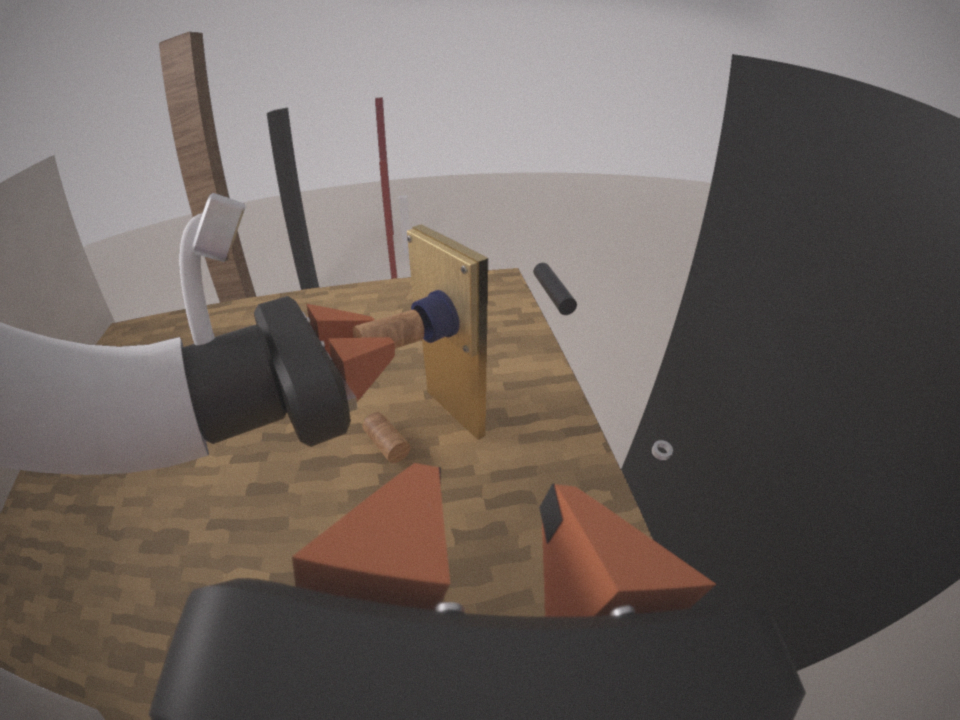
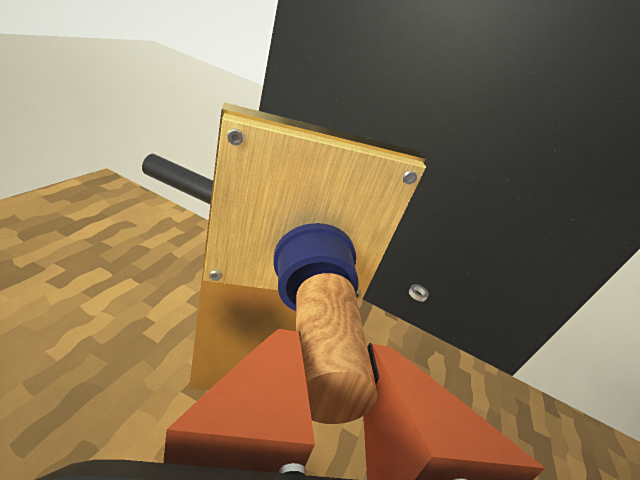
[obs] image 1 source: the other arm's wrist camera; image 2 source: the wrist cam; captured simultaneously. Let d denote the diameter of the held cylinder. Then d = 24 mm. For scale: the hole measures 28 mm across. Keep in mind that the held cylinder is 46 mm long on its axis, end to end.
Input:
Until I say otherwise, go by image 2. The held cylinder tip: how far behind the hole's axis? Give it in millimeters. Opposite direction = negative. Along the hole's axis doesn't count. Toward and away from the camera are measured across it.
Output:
-0.7
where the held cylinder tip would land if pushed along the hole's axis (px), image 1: (424, 321)
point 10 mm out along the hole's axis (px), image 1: (411, 327)
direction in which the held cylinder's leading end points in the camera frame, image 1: [0.81, -0.30, 0.50]
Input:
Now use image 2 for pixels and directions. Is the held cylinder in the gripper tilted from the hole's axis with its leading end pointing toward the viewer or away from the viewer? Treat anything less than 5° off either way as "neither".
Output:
away
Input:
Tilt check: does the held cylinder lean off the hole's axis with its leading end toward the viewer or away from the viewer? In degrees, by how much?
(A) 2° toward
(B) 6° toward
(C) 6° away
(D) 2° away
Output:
C
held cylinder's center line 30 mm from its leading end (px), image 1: (379, 336)
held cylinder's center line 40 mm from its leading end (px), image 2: (334, 380)
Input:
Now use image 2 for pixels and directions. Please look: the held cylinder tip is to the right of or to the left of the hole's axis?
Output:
right
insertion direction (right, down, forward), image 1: [0.77, -0.41, 0.49]
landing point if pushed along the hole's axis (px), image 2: (324, 285)
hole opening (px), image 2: (318, 287)
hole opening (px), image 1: (422, 322)
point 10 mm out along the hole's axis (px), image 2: (321, 304)
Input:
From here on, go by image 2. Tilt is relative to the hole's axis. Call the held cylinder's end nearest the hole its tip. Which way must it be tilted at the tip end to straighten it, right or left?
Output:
left
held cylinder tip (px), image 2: (325, 297)
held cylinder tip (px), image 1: (416, 325)
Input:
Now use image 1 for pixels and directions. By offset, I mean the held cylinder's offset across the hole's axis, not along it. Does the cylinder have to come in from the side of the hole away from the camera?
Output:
No
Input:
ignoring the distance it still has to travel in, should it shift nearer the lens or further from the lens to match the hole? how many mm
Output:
further from the lens, 2.4 mm
